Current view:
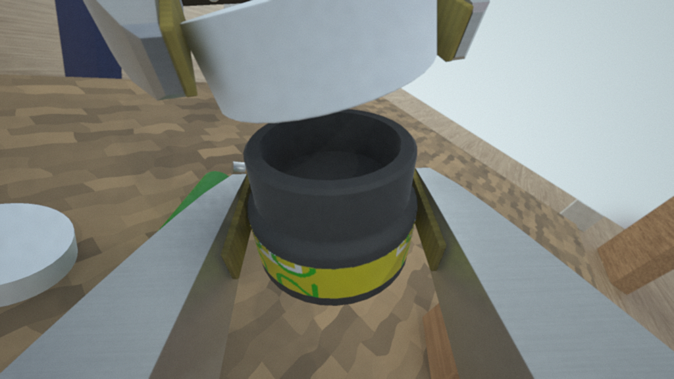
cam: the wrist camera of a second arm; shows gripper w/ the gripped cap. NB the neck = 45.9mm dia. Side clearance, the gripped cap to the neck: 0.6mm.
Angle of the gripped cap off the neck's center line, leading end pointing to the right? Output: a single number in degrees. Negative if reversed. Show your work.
Leading end at [324, 73]
10 mm back along its center line: [312, 26]
If it were straight, that would be at [321, 25]
The difference has a component of 9.1 px to the left
At about 4.56 px/mm, that's 9.1 / 4.56 = 2.0 mm
Its back end leans asin(2.0 / 10) = 12° that way, so its leading end points to the right
Final answer: 12
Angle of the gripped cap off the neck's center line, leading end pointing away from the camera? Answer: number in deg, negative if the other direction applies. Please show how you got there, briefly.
If it were straight, the gripped cap would be seen about 75° from end-on
It's seen about 75° from end-on
Its back end leans 75 - 75 = 0°
Final answer: 0
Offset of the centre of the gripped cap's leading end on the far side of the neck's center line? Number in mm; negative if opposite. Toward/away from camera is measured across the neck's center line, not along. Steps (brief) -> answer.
Leading end at [324, 73], neck at [330, 139]
Gap along the axis ≈ 16.1 mm
Pushed straight on, it lands at [326, 134]
Its miss has a component of 5.2 px further from the camera
Scale that way ≈ 1.68 px/mm
Offset = 5.2 / 1.68 = 3.1 mm
Final answer: 3.1
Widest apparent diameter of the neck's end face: 167 px
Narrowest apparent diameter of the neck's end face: 80 px
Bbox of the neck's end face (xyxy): [246, 108, 413, 189]
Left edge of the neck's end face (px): [248, 142]
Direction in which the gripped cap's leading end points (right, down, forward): [0.22, 0.76, 0.61]
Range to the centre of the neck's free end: 7.6 cm
